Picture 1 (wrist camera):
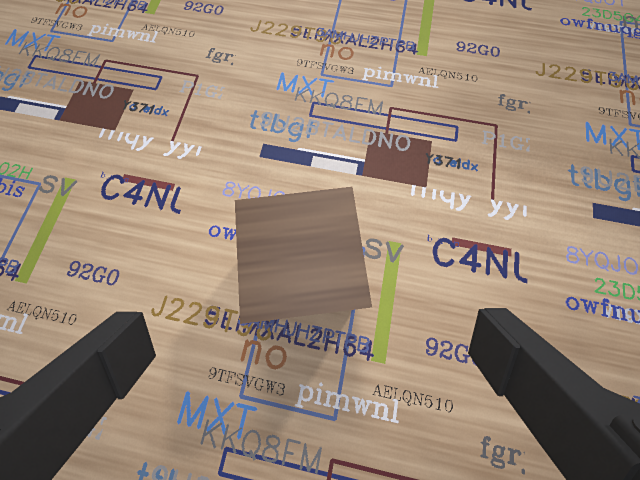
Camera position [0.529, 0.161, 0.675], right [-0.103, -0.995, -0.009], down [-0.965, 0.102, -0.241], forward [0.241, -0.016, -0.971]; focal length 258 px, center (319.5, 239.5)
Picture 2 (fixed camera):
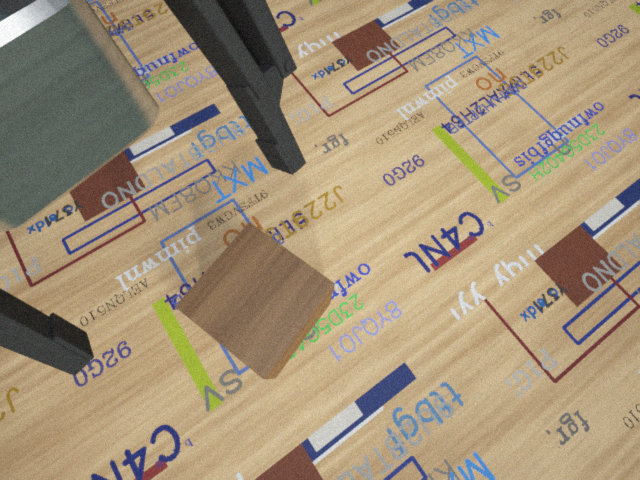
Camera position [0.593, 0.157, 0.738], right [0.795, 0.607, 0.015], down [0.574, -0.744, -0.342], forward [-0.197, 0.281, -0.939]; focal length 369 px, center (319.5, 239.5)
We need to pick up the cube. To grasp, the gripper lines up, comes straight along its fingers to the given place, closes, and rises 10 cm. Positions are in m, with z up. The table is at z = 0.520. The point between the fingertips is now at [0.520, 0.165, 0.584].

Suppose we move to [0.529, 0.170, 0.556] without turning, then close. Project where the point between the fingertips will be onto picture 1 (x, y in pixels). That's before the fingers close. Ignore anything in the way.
[302, 306]

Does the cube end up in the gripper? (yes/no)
yes

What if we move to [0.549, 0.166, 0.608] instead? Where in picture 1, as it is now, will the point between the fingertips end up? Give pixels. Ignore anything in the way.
[295, 231]

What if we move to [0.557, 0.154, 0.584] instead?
[332, 225]

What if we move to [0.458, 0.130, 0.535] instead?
[405, 453]

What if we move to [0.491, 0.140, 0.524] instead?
[368, 372]

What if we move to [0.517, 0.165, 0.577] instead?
[312, 340]

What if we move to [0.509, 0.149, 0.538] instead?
[349, 343]

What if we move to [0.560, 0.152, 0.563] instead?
[334, 232]

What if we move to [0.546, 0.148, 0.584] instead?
[351, 252]
